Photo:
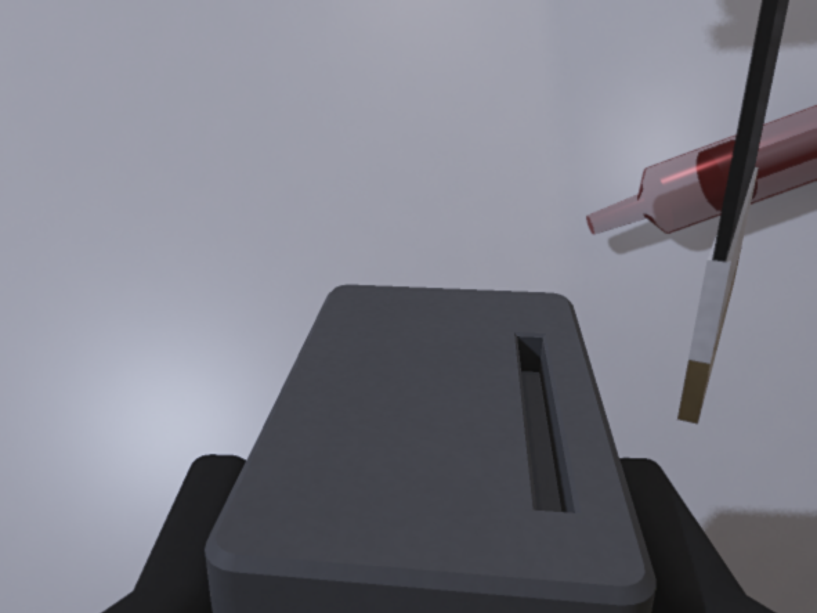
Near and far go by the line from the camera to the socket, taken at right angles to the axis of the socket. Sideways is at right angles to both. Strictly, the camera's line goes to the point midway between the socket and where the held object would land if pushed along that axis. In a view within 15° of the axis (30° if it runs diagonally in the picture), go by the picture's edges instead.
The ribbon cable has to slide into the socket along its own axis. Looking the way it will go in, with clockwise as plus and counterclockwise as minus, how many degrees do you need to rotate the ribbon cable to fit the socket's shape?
-21°

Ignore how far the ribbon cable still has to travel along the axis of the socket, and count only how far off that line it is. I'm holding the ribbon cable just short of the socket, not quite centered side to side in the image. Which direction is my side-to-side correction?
Leftward.

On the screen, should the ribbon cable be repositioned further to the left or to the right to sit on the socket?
It should be repositioned further to the left.

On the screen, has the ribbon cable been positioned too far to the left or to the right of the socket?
It has been positioned too far to the right.
